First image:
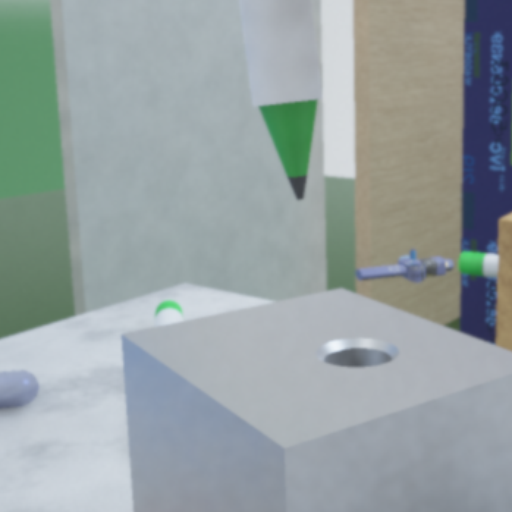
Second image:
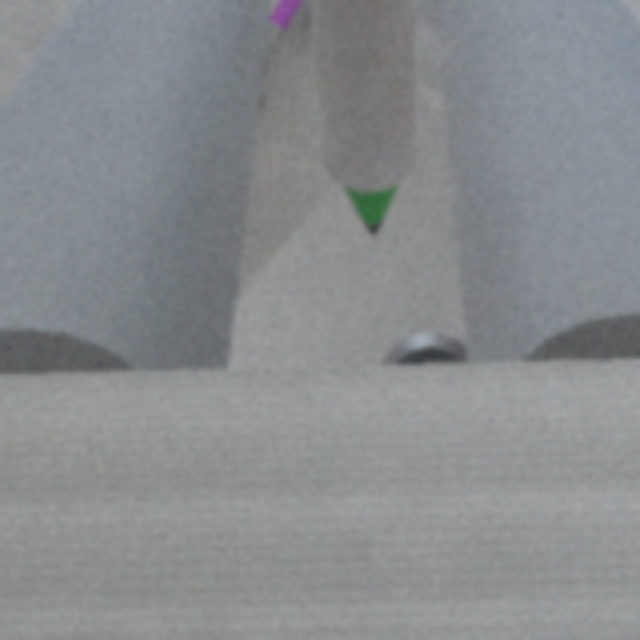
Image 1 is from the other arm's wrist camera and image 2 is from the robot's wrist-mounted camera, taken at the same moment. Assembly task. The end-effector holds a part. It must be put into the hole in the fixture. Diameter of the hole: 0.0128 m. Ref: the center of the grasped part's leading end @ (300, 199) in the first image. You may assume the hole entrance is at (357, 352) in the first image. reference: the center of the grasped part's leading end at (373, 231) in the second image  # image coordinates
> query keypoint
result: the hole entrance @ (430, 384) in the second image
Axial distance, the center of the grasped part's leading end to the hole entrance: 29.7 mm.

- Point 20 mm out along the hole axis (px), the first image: (356, 247)
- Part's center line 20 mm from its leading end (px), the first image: (285, 84)
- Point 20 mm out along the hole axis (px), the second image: (426, 321)
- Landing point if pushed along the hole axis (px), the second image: (383, 331)
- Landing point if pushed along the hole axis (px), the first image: (304, 360)
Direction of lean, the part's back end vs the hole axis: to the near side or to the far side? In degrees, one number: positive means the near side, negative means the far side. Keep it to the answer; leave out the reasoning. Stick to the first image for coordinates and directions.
-3
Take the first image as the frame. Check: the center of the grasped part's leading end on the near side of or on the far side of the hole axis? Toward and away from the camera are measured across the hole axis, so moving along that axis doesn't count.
Near side
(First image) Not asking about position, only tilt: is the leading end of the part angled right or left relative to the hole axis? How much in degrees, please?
6 degrees right
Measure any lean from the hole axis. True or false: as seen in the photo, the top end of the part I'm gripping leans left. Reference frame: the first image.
True
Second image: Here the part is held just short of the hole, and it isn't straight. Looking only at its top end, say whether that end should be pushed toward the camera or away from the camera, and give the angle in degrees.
Toward the camera, 6°
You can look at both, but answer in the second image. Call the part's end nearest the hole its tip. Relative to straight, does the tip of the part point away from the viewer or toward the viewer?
toward
